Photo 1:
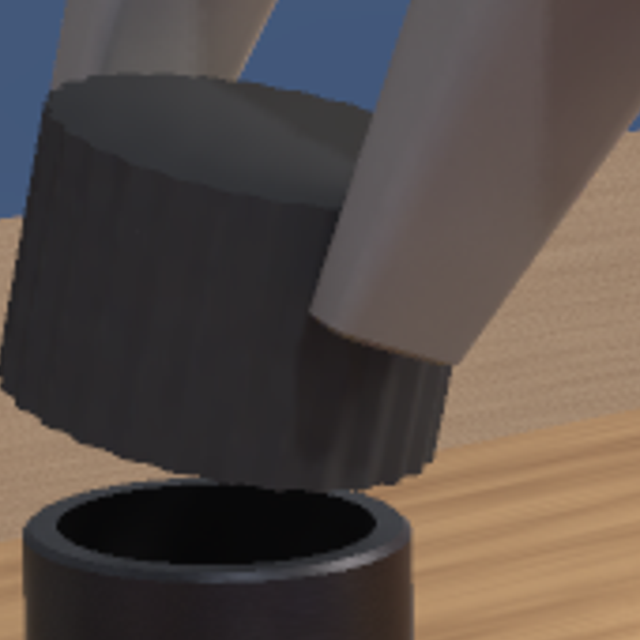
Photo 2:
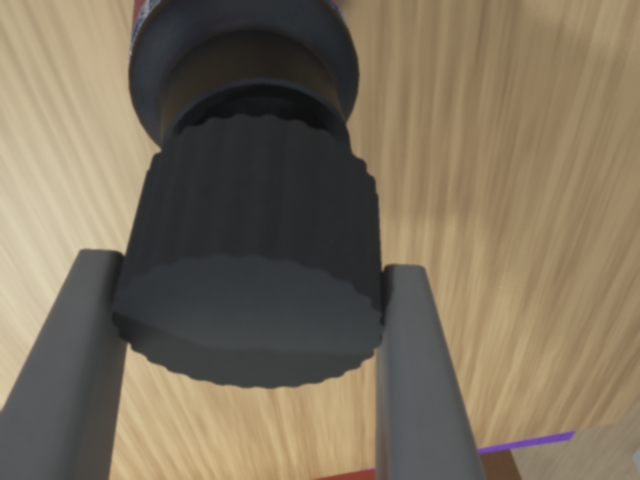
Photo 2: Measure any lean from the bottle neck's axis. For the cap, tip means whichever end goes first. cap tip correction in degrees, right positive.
-11

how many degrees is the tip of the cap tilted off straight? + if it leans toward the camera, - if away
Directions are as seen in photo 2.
+6°

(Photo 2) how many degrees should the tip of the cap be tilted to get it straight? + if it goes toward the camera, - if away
-6°

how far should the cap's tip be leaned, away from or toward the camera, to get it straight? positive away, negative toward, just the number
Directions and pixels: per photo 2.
+6°
